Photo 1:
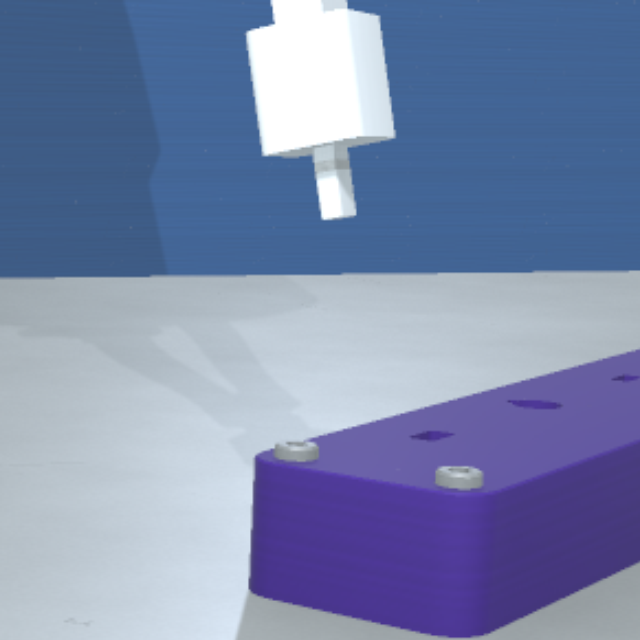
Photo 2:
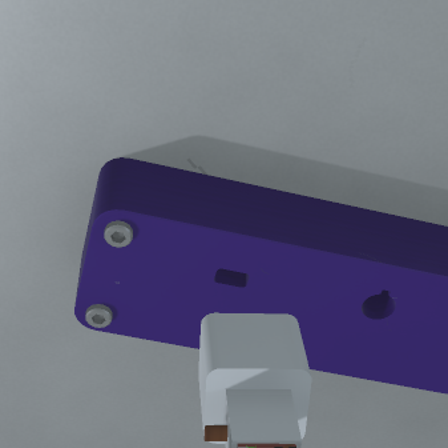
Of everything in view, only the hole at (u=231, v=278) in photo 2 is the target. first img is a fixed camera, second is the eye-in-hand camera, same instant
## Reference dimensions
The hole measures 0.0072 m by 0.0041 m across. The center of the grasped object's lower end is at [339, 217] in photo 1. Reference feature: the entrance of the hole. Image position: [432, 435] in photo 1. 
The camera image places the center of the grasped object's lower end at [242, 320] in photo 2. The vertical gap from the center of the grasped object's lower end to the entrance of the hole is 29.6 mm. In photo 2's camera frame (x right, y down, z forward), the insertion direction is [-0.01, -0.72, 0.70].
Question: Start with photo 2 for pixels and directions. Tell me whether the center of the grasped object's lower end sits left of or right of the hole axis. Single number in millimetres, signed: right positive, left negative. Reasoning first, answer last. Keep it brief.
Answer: Tip at [242, 320], hole at [231, 278]
Gap along the axis ≈ 29.6 mm
Pushed straight in, it lands at [240, 220]
Its miss has a component of 9.7 px right
Scale that way ≈ 4.79 px/mm
Offset = 9.7 / 4.79 = 2.0 mm
Final answer: 2.0
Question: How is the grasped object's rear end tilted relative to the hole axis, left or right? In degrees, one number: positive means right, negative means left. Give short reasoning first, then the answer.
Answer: Tip at [242, 320]
30 mm back along its center line: [258, 417]
If it were straight, that would be at [246, 447]
The difference has a component of 12.3 px right
At about 6.2 px/mm, that's 12.3 / 6.2 = 2.0 mm
Its rear end leans asin(2.0 / 30) = 4° that way, so its tip points left
Final answer: 4
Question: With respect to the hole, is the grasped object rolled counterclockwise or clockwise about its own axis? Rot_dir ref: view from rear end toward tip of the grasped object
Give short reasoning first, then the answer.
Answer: Across its tip, its midline runs from [225, 320] to [260, 320]
Matched to the hole, that would run from [226, 317] to [259, 323]
So it's rolled about 11° counterclockwise
Final answer: counterclockwise
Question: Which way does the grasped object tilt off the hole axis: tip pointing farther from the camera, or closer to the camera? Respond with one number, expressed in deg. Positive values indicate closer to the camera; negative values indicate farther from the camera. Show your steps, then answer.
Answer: If it were straight, the grasped object would be seen about 43° from end-on
It's seen about 31° from end-on
Its rear end leans 43 - 31 = 12° closer to the camera, so its tip points farther from the camera
Final answer: -12
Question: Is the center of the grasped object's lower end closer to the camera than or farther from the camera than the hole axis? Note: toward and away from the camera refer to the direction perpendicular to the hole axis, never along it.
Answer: closer
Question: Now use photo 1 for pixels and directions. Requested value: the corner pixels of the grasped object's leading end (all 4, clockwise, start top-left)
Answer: [320, 220], [342, 216], [357, 215], [336, 219]
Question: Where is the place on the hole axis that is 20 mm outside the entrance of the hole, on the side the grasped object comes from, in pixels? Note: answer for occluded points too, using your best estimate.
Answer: [441, 293]
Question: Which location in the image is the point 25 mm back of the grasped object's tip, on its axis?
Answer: [314, 39]
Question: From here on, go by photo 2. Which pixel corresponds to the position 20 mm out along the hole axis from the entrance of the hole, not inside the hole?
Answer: [232, 344]
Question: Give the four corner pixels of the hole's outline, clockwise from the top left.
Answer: [217, 267], [250, 274], [245, 288], [213, 281]
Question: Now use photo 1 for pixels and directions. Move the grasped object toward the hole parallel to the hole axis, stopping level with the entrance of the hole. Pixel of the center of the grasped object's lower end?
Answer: [328, 423]
